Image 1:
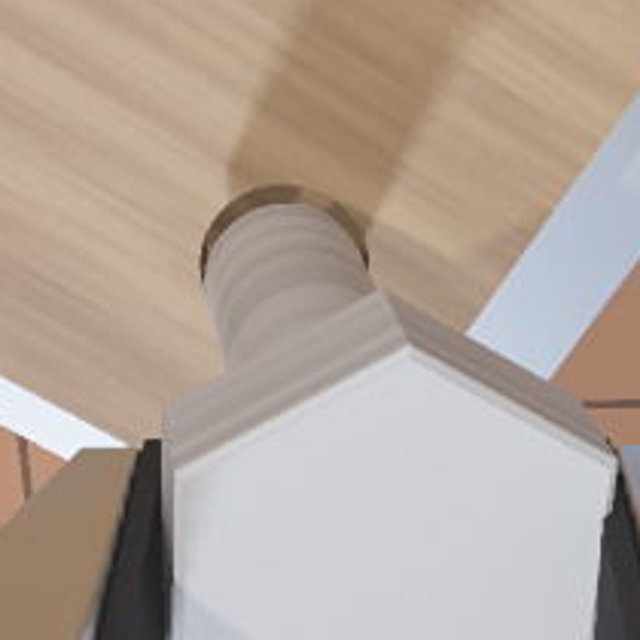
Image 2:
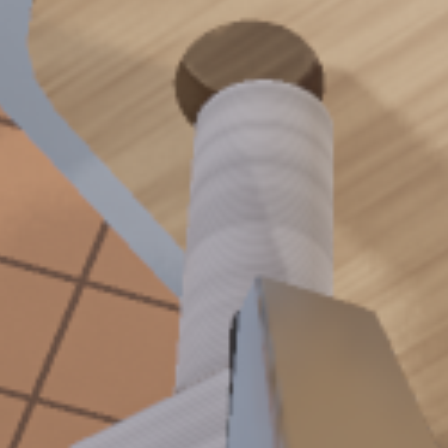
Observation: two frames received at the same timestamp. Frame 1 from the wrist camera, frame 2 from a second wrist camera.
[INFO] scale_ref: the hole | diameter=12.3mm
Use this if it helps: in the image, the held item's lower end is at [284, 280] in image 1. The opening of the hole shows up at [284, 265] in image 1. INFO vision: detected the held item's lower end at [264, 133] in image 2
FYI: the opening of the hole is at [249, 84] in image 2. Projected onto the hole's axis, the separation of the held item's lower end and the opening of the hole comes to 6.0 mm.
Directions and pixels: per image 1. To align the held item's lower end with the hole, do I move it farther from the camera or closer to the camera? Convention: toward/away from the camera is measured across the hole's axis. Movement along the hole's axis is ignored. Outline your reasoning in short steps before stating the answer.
Image 1: tip at [284, 280], hole at [284, 265]
Image 2: tip at [264, 133], hole at [249, 84]
Let g be the gap along the axis, d the offset away from image 1's camera, and s the offset to the right in image 1
s ≈ 0.0 mm
In image 1 it looks 1.0 mm out along the axis: 0.35 g + 0.94 d = 1.0
In image 2 it looks 3.8 mm out along the axis: 0.56 g - 0.35 d + 0.75 s = 3.8
Solving: g = 6.0 mm, d = -1.2 mm
Final answer: Farther
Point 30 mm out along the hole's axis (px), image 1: [279, 448]
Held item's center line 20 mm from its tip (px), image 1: [327, 398]
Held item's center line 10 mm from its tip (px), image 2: [260, 226]
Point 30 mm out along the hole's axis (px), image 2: [255, 333]
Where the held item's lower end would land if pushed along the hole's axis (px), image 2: [263, 89]
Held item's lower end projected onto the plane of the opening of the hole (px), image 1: [285, 250]
